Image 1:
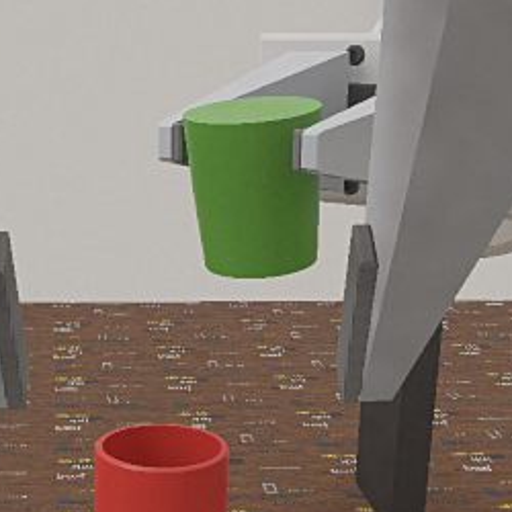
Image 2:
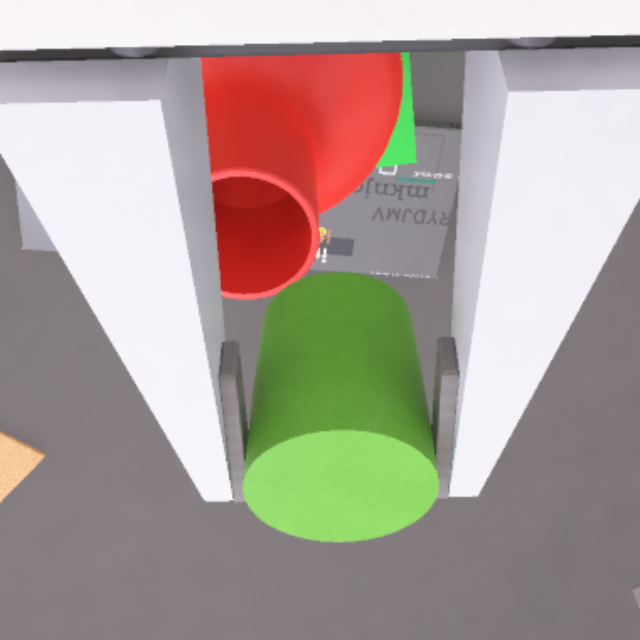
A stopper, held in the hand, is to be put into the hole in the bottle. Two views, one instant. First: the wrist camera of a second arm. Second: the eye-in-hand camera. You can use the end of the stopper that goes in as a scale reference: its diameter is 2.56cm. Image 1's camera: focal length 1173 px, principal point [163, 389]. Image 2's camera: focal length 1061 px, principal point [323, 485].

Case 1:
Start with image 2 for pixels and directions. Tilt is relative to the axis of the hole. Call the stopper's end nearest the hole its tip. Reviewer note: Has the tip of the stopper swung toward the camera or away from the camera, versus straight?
The tip has swung 8° toward the camera.
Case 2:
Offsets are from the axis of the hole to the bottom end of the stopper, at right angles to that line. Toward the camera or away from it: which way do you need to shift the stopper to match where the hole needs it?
Away
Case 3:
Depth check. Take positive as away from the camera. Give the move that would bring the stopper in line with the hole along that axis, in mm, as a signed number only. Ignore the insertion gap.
+12
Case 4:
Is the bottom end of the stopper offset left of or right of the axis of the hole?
right
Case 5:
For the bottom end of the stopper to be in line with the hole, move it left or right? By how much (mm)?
left, 16 mm
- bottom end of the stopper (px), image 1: [261, 260]
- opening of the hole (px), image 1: [162, 445]
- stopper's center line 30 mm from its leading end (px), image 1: [251, 113]
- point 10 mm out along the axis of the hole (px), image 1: [162, 402]
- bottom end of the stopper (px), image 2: [337, 326]
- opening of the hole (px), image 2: [242, 238]
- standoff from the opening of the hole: 42 mm
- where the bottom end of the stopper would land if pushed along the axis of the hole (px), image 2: [327, 182]
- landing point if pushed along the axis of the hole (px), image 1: [252, 449]
